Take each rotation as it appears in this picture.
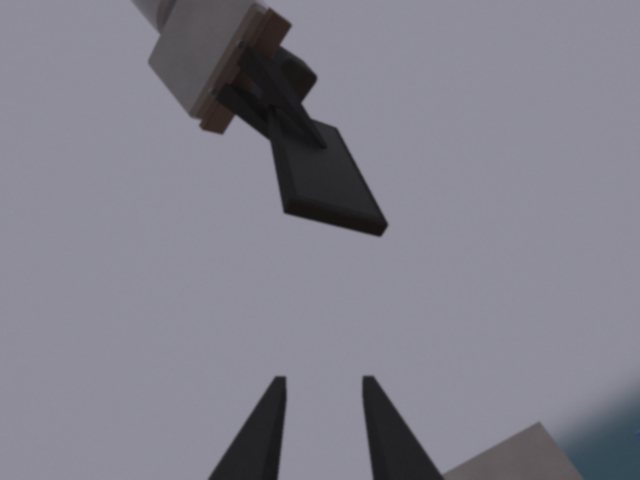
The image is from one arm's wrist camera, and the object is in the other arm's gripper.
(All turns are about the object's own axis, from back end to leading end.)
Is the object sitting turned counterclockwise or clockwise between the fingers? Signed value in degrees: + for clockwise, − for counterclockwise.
-15
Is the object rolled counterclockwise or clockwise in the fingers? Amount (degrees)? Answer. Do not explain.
Counterclockwise, 15 deg
